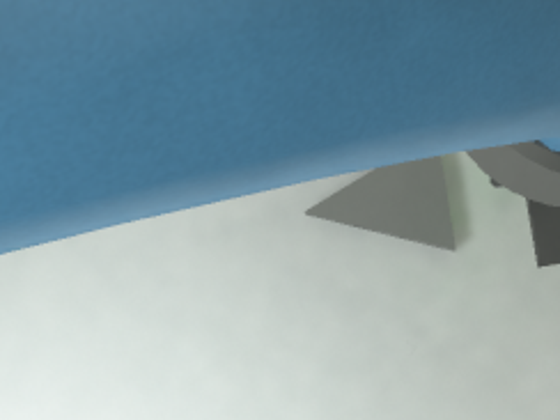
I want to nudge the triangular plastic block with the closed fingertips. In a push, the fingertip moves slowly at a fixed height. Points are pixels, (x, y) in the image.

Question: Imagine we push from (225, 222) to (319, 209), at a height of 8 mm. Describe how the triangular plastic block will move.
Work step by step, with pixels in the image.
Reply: In the image, it goes mostly right.
The center of mass is at (399, 199).
The push's line passes through the center of mass.
Pushing right, through the center of mass, slides it with almost no turn.
Answer: It slides along with almost no turn.
